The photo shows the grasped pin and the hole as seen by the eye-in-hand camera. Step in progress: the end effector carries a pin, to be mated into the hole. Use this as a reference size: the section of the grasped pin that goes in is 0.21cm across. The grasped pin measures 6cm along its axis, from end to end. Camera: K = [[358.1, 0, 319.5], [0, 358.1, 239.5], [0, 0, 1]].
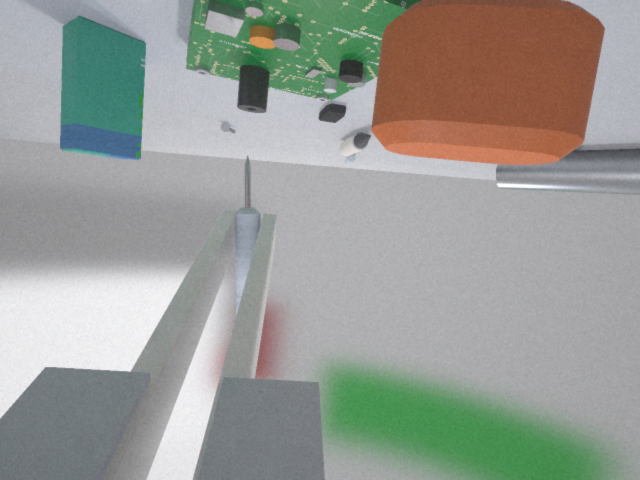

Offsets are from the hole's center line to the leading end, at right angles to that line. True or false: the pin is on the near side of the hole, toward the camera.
True
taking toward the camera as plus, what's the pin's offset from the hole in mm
+8.3 mm
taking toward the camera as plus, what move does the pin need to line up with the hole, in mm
-8.3 mm
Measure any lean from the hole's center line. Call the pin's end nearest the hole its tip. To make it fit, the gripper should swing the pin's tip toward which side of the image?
Right
